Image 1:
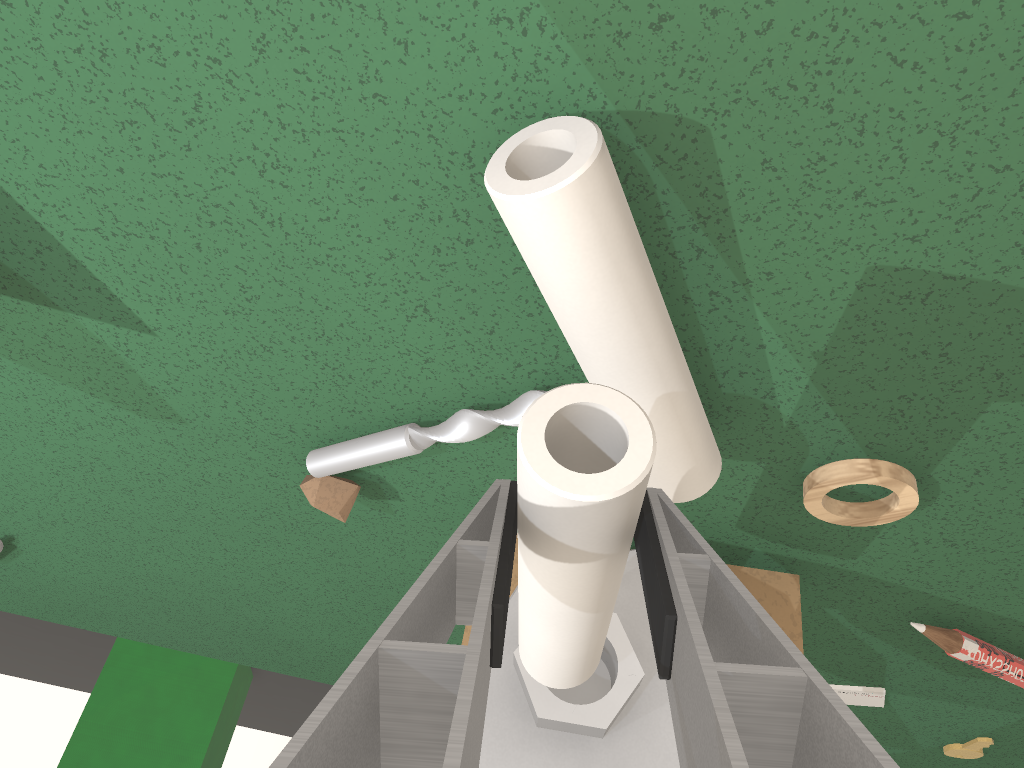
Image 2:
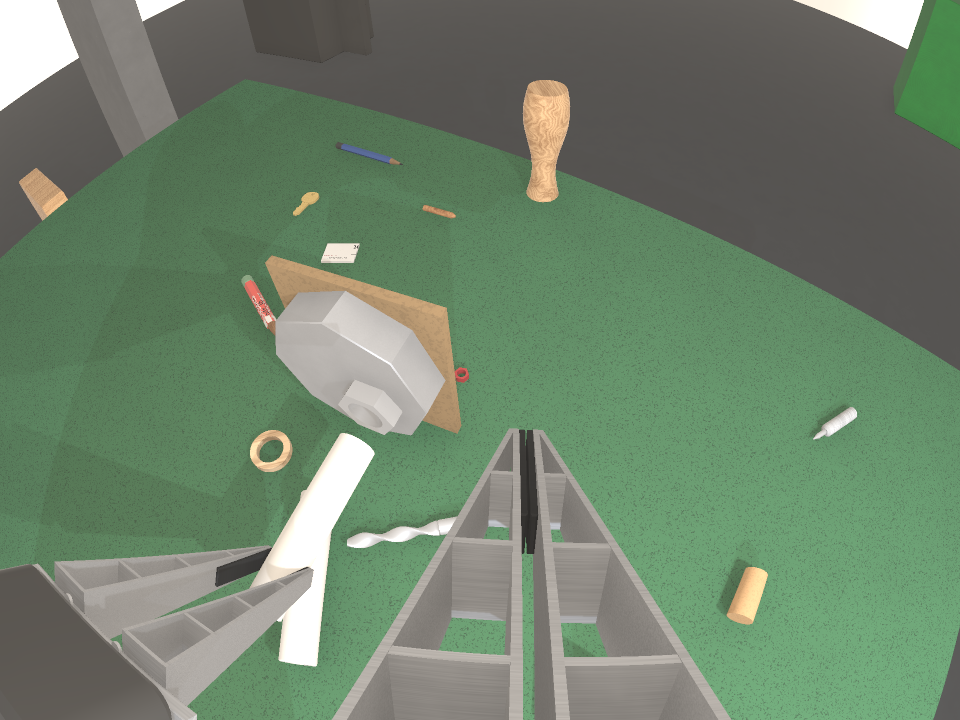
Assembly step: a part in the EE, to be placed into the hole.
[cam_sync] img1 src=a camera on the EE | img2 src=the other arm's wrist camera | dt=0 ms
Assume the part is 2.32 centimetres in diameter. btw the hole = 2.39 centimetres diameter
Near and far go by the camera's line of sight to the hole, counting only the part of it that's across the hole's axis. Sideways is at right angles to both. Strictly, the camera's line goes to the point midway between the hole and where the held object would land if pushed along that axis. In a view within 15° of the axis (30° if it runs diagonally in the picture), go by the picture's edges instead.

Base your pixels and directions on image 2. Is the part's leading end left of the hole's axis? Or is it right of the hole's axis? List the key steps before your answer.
Tip at (356,444), hole at (365,415)
Gap along the axis ≈ 19.9 mm
Pushed straight in, it lands at (373,417)
Its miss has a component of 7.9 px right
Scale that way ≈ 1.67 px/mm
Offset = 7.9 / 1.67 = 4.7 mm
So: Right
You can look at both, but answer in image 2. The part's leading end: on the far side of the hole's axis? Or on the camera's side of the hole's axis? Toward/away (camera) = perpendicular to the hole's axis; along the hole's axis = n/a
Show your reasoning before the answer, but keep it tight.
Image 2: tip at (356,444), hole at (365,415)
Image 1: tip at (560,645), hole at (578,663)
Let g be the gap along the axis, d the offset away from image 2's camera, and s the offset to the right in image 2
s ≈ 4.8 mm
In image 2 it looks 17.0 mm out along the axis: 0.94 g + 0.35 d = 17.0
In image 1 it looks 3.1 mm out along the axis: 0.29 g + 0.9 d + 0.32 s = 3.1
Solving: g = 19.8 mm, d = -4.6 mm
So: Camera's side
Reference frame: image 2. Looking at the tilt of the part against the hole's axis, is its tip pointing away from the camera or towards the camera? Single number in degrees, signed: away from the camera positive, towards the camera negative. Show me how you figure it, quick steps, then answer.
If it were straight, the part would be seen about 72° from end-on
It's seen about 72° from end-on
Its back end leans 72 - 72 = 0°
So: 0
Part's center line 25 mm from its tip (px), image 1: (564,615)
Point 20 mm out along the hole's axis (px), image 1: (583,642)
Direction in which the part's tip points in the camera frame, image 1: [0.01, 0.59, 0.81]
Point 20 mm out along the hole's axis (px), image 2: (348,442)
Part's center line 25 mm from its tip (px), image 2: (335,480)
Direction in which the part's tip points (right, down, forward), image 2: [0.39, -0.75, 0.53]
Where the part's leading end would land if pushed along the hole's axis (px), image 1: (557,666)
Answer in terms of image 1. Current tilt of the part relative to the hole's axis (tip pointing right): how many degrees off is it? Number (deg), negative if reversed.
0
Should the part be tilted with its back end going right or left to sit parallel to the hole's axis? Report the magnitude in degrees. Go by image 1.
0°
